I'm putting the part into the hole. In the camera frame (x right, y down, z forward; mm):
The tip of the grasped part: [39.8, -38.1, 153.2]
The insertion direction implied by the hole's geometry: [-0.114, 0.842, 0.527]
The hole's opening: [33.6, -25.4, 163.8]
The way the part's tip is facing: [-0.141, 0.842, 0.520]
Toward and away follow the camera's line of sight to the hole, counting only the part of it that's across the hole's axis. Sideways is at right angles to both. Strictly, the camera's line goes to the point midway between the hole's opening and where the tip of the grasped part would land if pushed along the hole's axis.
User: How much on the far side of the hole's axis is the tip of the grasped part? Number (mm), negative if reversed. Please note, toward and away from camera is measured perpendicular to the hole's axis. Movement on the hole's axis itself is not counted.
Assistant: -1.0

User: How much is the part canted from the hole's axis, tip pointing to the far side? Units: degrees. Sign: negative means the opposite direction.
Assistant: -1

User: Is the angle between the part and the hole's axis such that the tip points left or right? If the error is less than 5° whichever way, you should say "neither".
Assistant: neither

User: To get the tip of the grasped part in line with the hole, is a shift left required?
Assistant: Yes
